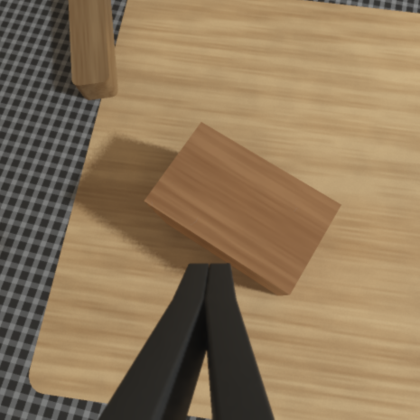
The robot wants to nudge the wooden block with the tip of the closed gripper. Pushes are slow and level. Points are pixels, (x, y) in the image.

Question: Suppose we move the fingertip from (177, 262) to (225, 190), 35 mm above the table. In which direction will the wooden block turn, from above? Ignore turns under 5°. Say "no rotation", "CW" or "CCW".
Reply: CW
